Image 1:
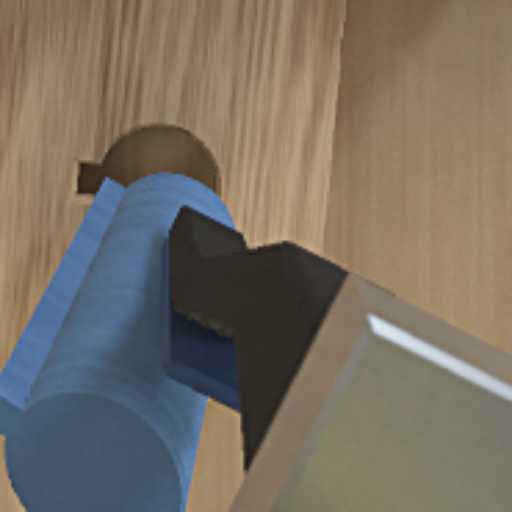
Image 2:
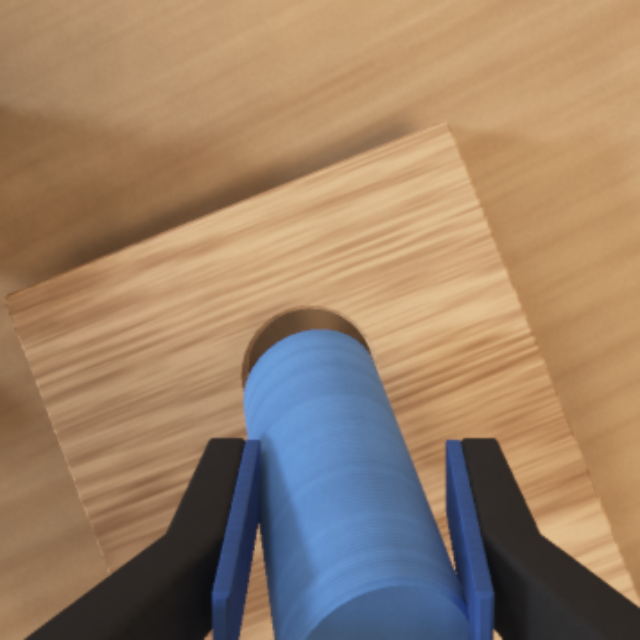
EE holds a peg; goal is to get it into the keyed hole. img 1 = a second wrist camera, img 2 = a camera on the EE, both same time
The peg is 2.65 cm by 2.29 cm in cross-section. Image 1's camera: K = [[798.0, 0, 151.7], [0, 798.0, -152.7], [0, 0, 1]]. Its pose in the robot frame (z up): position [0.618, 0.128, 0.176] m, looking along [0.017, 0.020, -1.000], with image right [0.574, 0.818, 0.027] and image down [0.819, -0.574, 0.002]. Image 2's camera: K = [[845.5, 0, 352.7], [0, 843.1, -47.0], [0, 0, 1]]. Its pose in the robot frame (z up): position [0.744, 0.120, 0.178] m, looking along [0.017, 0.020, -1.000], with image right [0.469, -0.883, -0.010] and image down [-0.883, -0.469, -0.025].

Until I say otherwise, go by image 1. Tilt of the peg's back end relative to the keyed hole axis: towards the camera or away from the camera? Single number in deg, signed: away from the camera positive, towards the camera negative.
+6
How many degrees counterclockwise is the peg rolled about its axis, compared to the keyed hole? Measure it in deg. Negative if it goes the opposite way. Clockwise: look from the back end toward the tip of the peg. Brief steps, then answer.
Across its tip, its midline runs from [112, 194] to [236, 270]
Matched to the keyed hole, that would run from [105, 217] to [244, 247]
So it's rolled about 22° clockwise
Answer: -22
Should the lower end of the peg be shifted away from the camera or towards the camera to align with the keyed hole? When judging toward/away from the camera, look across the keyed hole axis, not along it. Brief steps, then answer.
Image 1: tip at [173, 232], keyed hole at [156, 188]
Image 2: tip at [311, 390], keyed hole at [310, 375]
Let g be the gap along the axis, d the offset away from image 1's camera, and s the offset to the right in image 1
s ≈ 2.5 mm
In image 1 it looks 7.4 mm out along the axis: 0.4 g + 0.92 d - 0.02 s = 7.4
In image 2 it looks 2.3 mm out along the axis: 0.43 g - 0.57 d - 0.7 s = 2.3
Solving: g = 12.8 mm, d = 2.5 mm
Answer: towards
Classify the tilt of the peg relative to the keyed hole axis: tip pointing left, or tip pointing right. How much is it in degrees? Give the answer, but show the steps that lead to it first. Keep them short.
Tip at [173, 232]
30 mm back along its center line: [131, 357]
If it were straight, that would be at [185, 335]
The difference has a component of 55.5 px left
At about 7.11 px/mm, that's 55.5 / 7.11 = 7.8 mm
Its back end leans asin(7.8 / 30) = 15° that way, so its tip points right
Answer: right, 15°
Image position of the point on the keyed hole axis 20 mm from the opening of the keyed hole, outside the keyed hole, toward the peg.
[160, 239]
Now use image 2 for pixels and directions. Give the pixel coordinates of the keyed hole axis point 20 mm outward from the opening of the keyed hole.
[303, 434]
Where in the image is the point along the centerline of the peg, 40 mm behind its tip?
[365, 601]
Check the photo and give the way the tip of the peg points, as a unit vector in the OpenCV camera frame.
[-0.21, -0.14, 0.97]
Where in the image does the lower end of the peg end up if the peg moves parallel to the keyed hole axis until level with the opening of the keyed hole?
[315, 356]
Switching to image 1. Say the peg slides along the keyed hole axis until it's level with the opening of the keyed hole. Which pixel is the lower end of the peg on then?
[170, 200]
